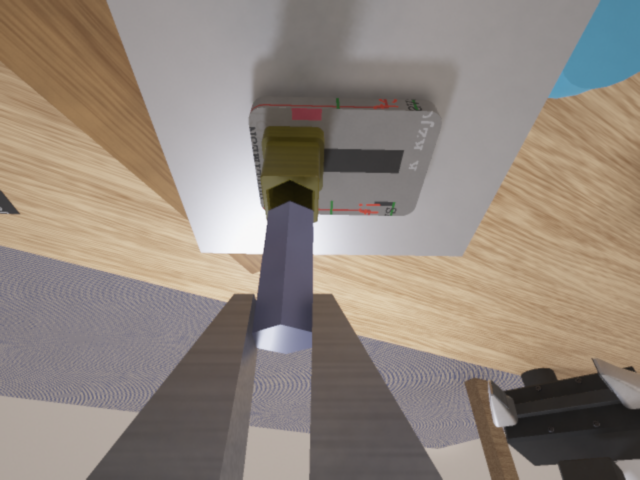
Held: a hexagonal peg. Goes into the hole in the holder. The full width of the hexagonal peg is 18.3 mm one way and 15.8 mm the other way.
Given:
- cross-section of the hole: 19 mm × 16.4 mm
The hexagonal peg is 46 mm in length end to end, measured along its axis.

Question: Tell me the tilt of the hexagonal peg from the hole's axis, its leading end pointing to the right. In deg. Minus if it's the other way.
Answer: -1
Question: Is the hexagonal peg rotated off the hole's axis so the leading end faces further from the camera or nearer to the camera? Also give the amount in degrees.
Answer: Nearer, 1°
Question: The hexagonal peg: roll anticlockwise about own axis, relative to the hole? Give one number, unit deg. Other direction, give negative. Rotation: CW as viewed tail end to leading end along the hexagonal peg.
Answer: 1
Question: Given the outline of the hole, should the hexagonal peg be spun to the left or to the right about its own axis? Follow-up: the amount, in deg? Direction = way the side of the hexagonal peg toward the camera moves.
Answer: Right, 1°
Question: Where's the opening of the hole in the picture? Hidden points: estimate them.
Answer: (290, 201)
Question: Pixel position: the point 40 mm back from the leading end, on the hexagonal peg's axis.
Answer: (285, 321)
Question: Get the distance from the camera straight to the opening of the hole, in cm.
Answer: 12.8 cm
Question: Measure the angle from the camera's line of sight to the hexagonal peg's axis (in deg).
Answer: 46°
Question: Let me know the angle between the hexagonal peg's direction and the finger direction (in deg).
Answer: 1°
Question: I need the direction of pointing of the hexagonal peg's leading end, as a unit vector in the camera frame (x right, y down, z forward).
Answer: [-0.01, -0.76, 0.65]
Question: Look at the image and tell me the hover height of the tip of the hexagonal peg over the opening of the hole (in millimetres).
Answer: 10.1 mm
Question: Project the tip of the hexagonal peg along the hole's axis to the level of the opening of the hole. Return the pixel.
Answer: (293, 201)
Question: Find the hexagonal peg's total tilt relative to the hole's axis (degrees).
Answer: 1°
